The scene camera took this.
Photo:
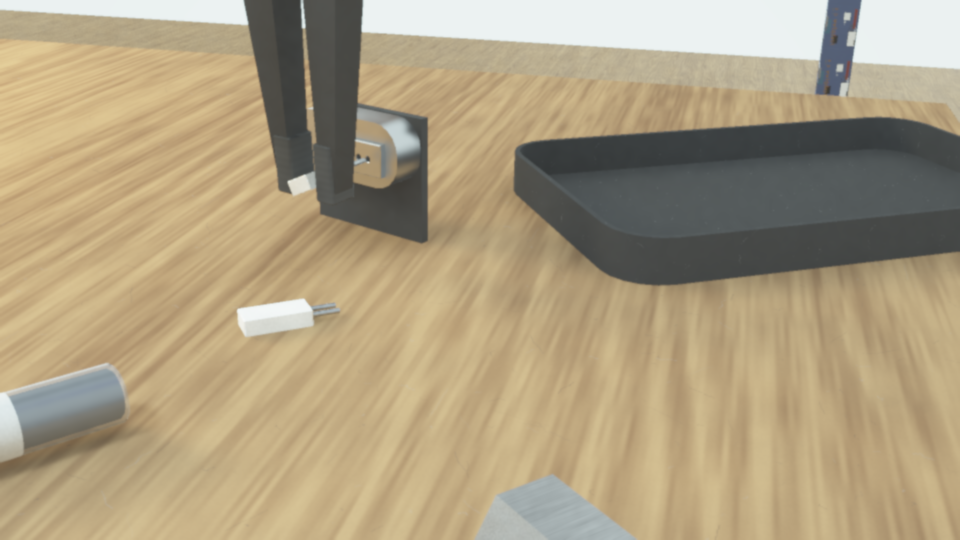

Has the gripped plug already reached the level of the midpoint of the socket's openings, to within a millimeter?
no
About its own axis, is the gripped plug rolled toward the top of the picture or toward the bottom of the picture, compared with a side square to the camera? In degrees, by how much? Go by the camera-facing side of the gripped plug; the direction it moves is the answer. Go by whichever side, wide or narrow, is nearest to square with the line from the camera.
1° down
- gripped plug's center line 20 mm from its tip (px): (326, 174)
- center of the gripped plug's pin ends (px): (359, 161)
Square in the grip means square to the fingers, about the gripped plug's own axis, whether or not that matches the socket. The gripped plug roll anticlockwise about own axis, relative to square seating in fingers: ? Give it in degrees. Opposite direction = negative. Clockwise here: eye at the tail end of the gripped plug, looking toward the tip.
26
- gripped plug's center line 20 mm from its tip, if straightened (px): (325, 172)
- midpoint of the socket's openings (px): (362, 158)
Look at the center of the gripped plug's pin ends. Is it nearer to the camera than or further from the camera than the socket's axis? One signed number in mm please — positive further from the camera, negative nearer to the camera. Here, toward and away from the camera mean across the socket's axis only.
-4
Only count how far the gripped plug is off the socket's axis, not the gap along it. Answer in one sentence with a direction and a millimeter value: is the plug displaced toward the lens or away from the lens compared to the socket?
It is displaced 4 mm toward the lens.
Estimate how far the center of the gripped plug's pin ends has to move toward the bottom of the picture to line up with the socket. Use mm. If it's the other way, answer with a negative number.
-1
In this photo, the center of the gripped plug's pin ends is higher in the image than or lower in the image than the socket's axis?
lower
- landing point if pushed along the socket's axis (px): (370, 158)
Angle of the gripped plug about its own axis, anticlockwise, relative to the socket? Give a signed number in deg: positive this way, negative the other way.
26
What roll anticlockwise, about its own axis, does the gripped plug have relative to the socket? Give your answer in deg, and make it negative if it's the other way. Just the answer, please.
26
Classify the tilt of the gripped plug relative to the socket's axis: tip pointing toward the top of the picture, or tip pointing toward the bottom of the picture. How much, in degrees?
3° up
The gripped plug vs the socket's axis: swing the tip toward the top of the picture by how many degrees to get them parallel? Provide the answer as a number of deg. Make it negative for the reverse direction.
-3
